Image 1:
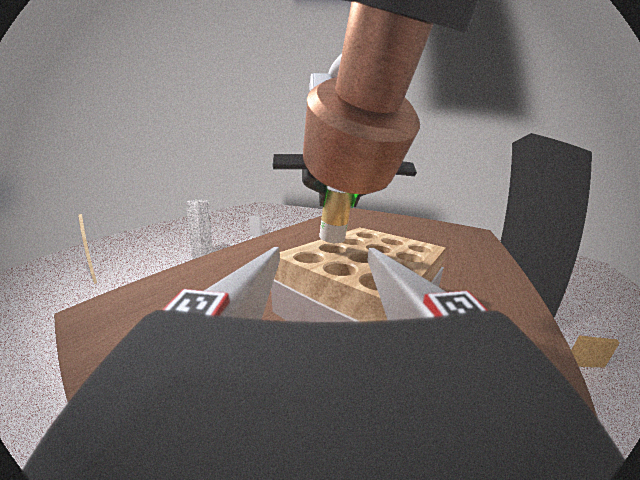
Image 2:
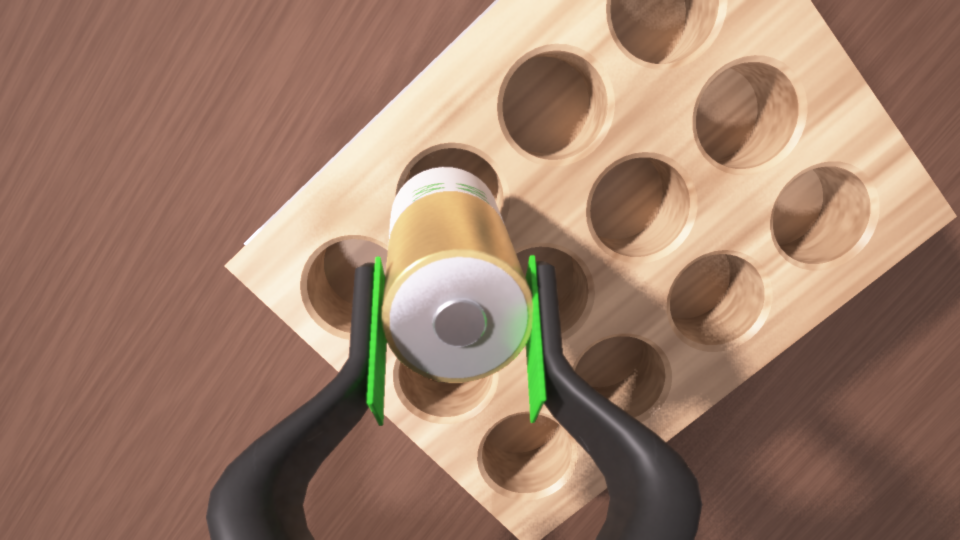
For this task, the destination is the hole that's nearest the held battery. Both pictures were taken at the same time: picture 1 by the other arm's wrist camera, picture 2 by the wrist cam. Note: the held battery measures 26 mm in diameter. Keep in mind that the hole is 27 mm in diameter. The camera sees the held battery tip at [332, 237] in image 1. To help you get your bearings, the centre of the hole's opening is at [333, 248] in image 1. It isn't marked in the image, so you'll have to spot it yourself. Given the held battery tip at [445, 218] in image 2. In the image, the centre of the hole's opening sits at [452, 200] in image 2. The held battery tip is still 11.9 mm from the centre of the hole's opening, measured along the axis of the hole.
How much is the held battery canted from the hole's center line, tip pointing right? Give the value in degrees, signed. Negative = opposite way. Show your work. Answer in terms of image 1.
Tip at [332, 237]
30 mm back along its center line: [336, 209]
If it were straight, that would be at [333, 208]
The difference has a component of 2.8 px right
At about 1.04 px/mm, that's 2.8 / 1.04 = 2.7 mm
Its tail end leans asin(2.7 / 30) = 5° that way, so its tip points left
Answer: -5
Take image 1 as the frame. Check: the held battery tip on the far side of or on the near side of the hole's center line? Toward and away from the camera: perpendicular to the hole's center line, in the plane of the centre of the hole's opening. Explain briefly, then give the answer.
Tip at [332, 237], hole at [333, 248]
Gap along the axis ≈ 11.9 mm
Pushed straight in, it lands at [331, 248]
Its miss has a component of 0.9 px to the near side
Scale that way ≈ 0.32 px/mm
Offset = 0.9 / 0.32 = 2.8 mm
Answer: Near side
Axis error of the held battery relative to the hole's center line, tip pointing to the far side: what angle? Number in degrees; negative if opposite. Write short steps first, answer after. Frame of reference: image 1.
If it were straight, the held battery would be seen about 73° from end-on
It's seen about 65° from end-on
Its tail end leans 73 - 65 = 8° to the near side, so its tip points to the far side
Answer: +8
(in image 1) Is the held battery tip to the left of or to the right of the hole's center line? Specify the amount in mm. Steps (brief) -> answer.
Tip at [332, 237], hole at [333, 248]
Gap along the axis ≈ 11.9 mm
Pushed straight in, it lands at [331, 248]
Its miss has a component of 1.4 px left
Scale that way ≈ 0.98 px/mm
Offset = 1.4 / 0.98 = 1.4 mm
Answer: Left, 1.4 mm
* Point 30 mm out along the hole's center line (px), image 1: [334, 219]
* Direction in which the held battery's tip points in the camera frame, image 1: [-0.11, 0.89, 0.44]
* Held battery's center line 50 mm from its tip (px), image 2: [459, 320]
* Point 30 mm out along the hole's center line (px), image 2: [452, 223]
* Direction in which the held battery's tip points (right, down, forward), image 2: [-0.10, -0.42, 0.90]
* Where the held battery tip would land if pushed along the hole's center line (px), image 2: [445, 210]
